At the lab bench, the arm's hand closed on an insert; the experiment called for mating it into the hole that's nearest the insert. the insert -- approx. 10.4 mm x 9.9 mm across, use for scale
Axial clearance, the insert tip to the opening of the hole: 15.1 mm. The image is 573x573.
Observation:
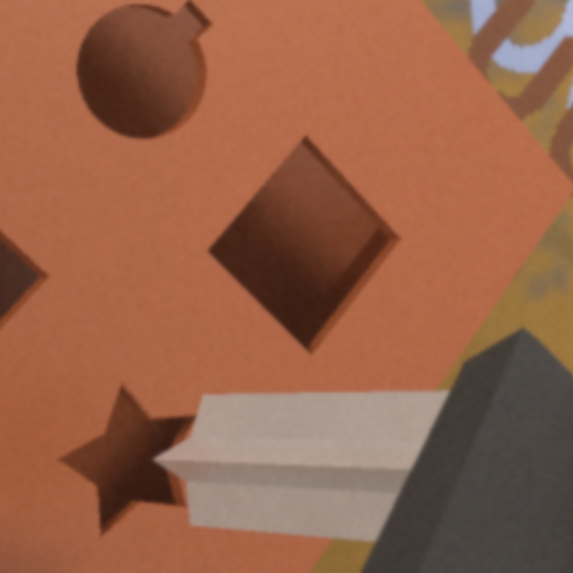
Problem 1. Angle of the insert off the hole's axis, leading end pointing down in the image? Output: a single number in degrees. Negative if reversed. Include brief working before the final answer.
Leading end at (213, 459)
20 mm back along its center line: (344, 463)
If it were straight, that would be at (352, 470)
The difference has a component of 6.2 px up in the image
At about 13.84 px/mm, that's 6.2 / 13.84 = 0.4 mm
Its tail end leans asin(0.4 / 20) = 1° that way, so its leading end points down in the image
Answer: 1

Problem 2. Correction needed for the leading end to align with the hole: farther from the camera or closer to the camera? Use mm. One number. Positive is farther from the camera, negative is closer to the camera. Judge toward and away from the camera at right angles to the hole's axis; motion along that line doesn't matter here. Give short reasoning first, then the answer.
Leading end at (213, 459), hole at (134, 460)
Gap along the axis ≈ 15.1 mm
Pushed straight in, it lands at (124, 451)
Its miss has a component of 11.9 px closer to the camera
Scale that way ≈ 10.6 px/mm
Offset = 11.9 / 10.6 = 1.1 mm
Answer: 1.1

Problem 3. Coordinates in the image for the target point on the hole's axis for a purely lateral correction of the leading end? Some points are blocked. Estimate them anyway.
(224, 468)
